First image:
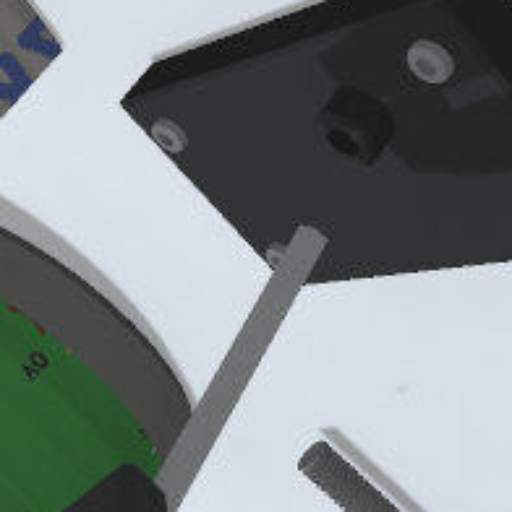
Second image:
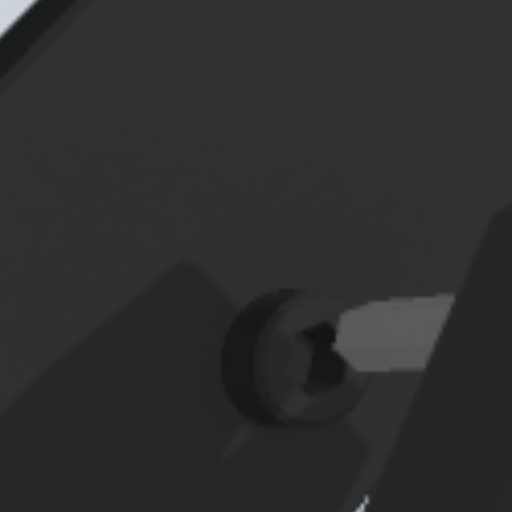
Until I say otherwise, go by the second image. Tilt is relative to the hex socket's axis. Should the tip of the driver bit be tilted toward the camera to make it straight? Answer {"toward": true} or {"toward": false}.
{"toward": true}

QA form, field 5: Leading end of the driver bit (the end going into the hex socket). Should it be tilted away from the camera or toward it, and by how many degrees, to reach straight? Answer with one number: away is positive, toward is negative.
-6°

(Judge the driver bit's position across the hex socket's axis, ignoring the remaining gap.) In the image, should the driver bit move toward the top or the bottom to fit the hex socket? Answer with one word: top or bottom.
bottom

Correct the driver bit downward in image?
Yes

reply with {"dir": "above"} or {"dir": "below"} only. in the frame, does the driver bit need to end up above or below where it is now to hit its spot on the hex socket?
{"dir": "below"}

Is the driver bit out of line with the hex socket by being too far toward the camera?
Yes
